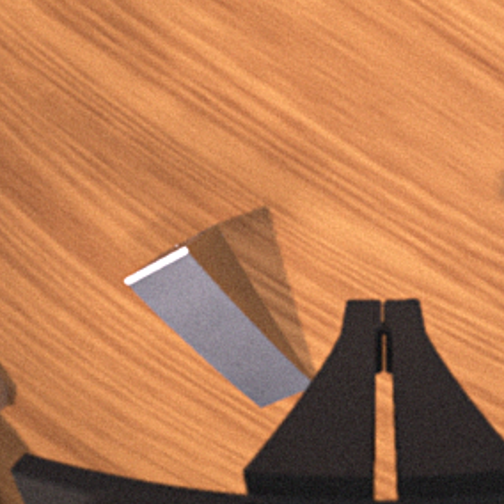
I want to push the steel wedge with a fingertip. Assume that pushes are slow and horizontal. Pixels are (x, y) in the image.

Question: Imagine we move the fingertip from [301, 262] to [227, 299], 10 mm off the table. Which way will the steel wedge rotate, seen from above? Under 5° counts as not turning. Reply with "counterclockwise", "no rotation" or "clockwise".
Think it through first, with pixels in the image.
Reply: In the image, it goes mostly left.
The center of mass is at [215, 308]. Projected to the push's height, it's at [218, 304].
The push's line passes through the center of mass.
Pushing left, through the center of mass, slides it with almost no turn.
Answer: no rotation
